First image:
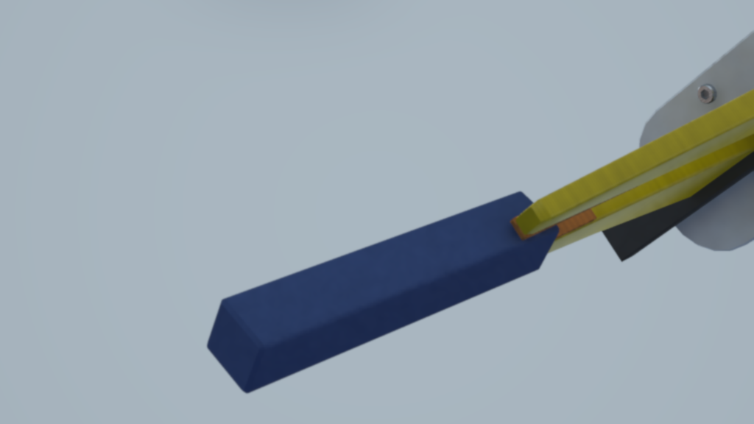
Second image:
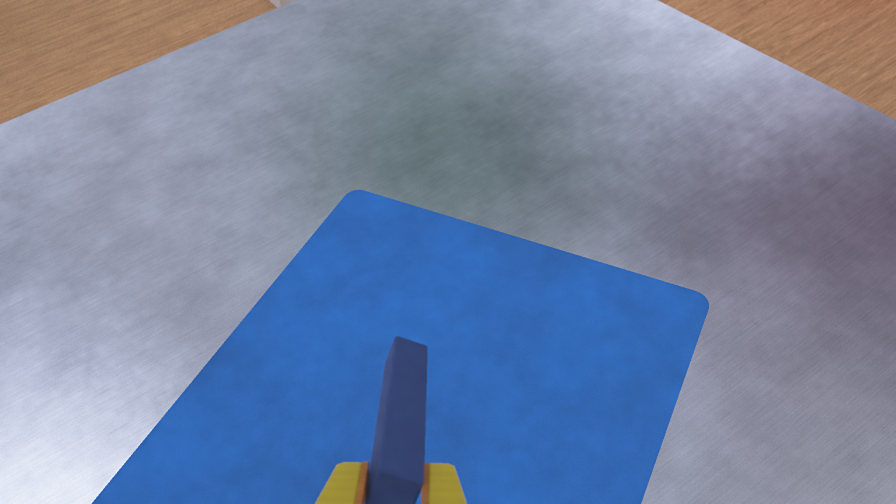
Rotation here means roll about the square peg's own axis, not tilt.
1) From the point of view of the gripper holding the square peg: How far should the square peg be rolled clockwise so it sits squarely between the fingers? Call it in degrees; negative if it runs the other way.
-19

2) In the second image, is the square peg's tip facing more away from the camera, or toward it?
away

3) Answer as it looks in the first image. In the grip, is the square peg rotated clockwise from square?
no
